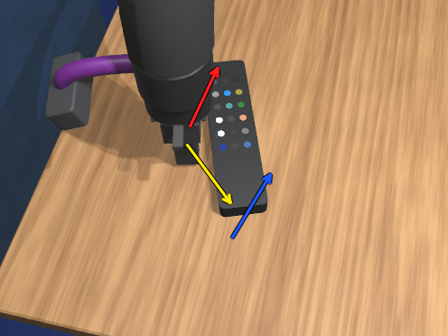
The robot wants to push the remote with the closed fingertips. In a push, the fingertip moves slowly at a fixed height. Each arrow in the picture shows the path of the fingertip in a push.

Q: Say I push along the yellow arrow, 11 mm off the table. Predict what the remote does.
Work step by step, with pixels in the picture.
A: The push goes from (187, 144) to (230, 202).
In the picture, it goes mostly down.
The center of mass is at (232, 134).
The push's line passes left of the center of mass.
Pushing down, left of the center of mass, turns it counterclockwise.
Answer: It slides, and turns counterclockwise by about 10° (seen from above).
